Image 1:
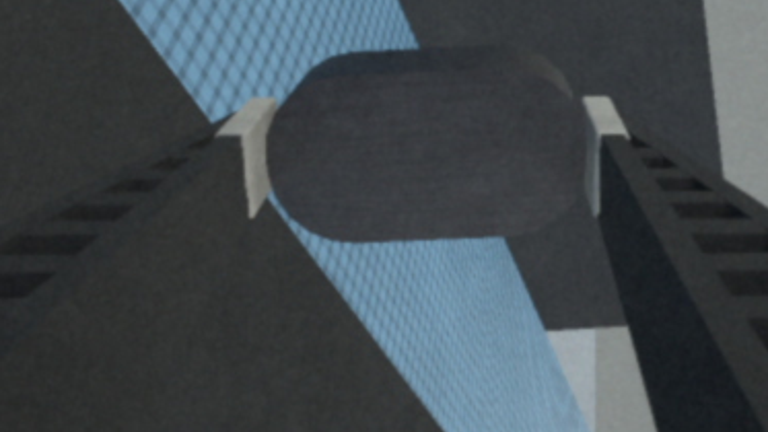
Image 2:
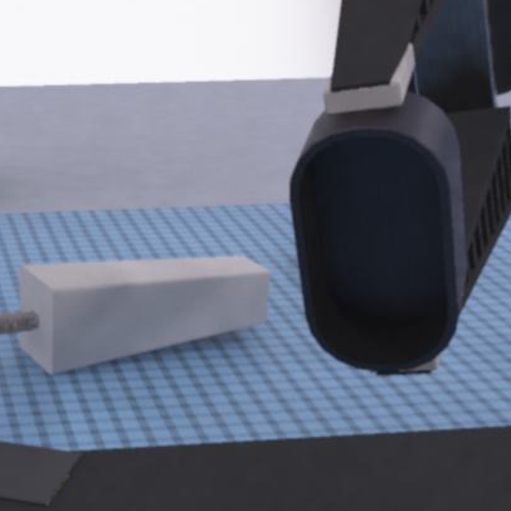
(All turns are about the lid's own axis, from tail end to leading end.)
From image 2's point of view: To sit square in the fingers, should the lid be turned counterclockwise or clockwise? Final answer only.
counterclockwise
